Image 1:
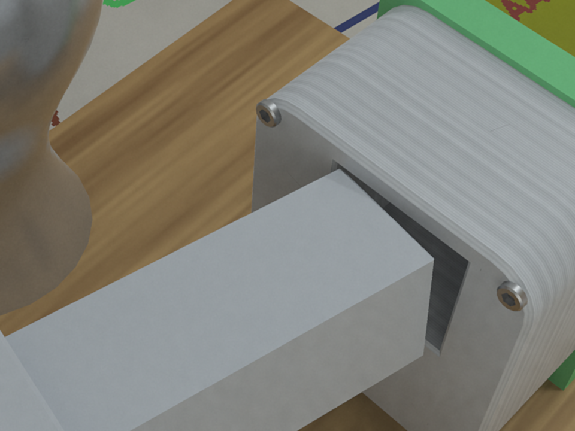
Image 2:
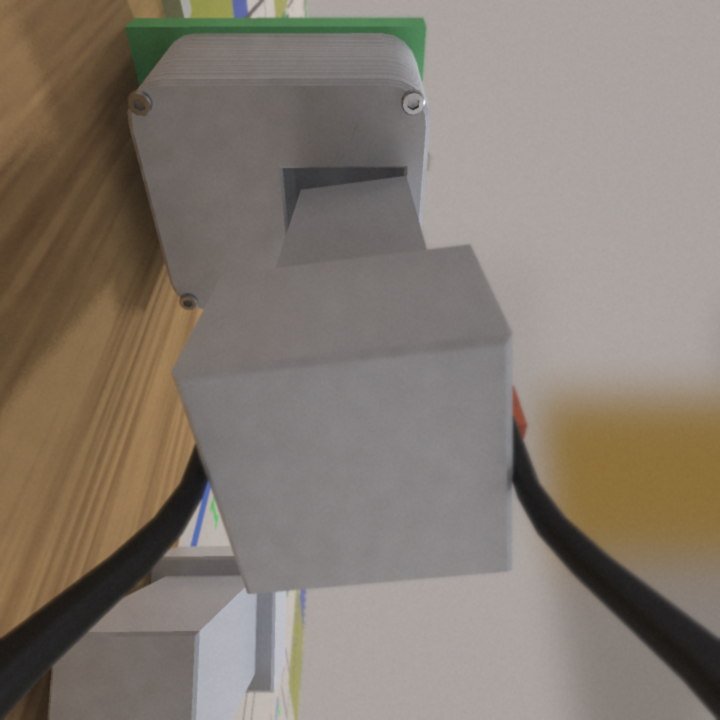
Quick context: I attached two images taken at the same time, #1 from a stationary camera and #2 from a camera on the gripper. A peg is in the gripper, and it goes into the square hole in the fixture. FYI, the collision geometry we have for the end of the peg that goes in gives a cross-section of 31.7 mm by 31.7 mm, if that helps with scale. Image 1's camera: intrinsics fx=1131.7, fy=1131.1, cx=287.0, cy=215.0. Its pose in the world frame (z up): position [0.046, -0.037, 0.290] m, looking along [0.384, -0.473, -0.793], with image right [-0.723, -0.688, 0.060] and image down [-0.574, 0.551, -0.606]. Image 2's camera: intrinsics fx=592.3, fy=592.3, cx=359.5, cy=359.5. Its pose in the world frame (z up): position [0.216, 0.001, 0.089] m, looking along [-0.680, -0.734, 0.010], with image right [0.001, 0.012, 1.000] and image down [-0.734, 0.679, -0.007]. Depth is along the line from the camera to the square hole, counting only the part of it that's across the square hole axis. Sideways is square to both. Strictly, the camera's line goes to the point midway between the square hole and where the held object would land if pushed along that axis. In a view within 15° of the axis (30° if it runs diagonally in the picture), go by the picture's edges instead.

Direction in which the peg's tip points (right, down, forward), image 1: [0.83, -0.42, 0.37]
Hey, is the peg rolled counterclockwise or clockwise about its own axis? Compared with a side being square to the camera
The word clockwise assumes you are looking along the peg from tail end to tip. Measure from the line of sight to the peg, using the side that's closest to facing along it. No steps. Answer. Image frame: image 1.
Counterclockwise
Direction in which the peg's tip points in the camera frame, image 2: [0.00, -0.51, 0.86]
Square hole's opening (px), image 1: (387, 261)
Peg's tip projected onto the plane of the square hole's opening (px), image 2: (360, 227)
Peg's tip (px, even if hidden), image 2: (360, 233)
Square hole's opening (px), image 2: (344, 223)
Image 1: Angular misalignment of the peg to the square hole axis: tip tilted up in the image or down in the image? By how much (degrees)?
11 degrees down
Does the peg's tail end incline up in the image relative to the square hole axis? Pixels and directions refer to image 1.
Yes
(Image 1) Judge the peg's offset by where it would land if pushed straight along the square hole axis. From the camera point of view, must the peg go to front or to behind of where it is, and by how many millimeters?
To behind, 5 mm
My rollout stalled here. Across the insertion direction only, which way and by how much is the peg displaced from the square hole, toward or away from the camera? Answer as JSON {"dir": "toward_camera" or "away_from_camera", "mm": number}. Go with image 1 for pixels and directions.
{"dir": "toward_camera", "mm": 5}
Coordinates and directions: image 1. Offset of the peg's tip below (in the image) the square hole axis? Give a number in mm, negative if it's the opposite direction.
0
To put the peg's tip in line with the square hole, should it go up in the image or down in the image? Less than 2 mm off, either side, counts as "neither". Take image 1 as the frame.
neither
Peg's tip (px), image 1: (384, 261)
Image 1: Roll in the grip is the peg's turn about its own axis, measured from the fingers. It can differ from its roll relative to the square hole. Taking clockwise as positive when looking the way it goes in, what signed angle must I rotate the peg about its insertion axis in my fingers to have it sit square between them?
7°
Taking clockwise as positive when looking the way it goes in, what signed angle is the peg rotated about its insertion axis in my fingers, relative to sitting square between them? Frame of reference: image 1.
-7°
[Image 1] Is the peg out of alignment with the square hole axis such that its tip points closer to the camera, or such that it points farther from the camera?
Closer
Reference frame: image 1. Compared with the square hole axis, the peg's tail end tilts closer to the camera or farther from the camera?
Farther
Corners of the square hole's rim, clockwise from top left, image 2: (282, 169), (404, 168), (399, 271), (291, 271)
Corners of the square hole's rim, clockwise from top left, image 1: (335, 163), (466, 262), (437, 353), (321, 260)
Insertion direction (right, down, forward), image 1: [0.69, -0.55, 0.47]
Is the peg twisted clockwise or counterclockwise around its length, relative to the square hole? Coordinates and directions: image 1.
Counterclockwise
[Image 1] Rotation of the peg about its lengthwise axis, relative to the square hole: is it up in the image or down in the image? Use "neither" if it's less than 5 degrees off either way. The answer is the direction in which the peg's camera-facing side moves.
Up
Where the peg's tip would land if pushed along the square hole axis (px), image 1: (395, 251)
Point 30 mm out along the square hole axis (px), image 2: (343, 278)
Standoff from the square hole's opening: 4 mm
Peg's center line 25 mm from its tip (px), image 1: (289, 313)
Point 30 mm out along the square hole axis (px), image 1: (295, 342)
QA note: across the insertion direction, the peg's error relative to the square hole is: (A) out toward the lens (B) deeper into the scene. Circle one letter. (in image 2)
B
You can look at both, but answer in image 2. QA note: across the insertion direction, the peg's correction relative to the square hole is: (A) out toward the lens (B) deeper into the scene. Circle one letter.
A
